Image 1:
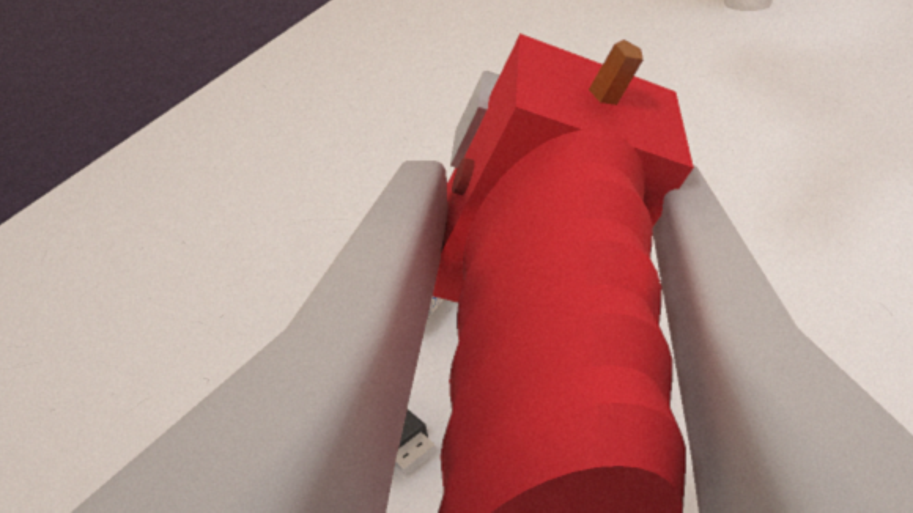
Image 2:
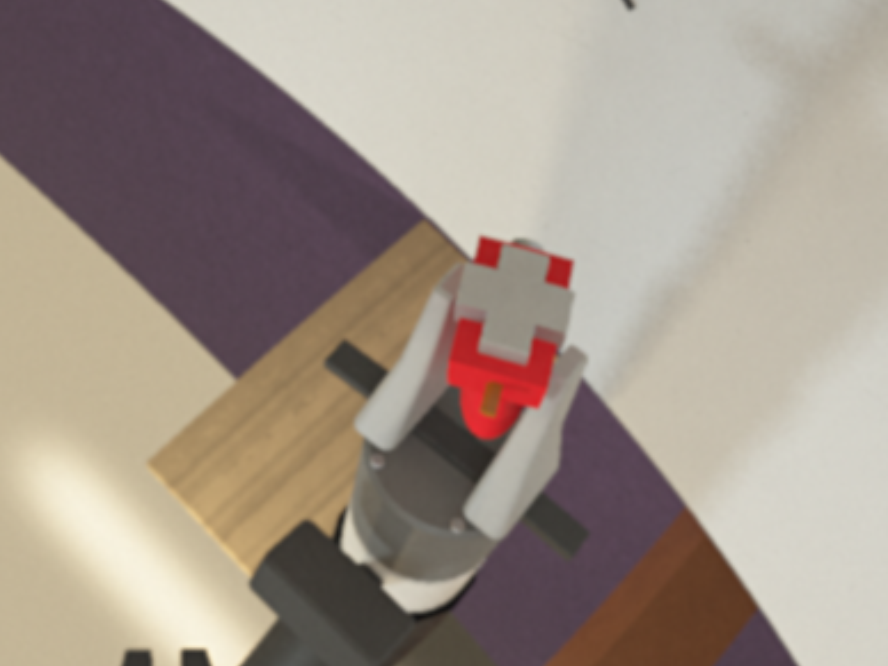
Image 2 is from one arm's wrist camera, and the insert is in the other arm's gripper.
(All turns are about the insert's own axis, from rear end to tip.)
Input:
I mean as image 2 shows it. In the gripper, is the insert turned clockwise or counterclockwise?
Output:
Counterclockwise
